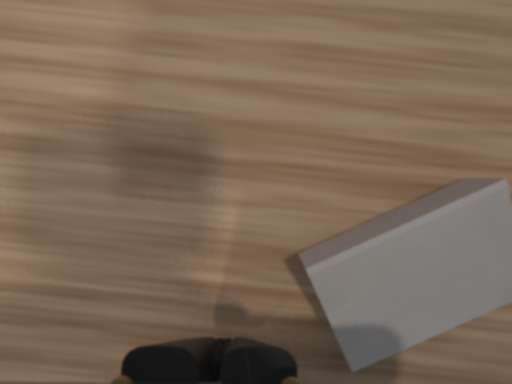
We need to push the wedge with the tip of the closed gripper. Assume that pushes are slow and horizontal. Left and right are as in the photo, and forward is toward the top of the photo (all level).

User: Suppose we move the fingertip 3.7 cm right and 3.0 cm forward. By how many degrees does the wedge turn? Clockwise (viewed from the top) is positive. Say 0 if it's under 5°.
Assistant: 23
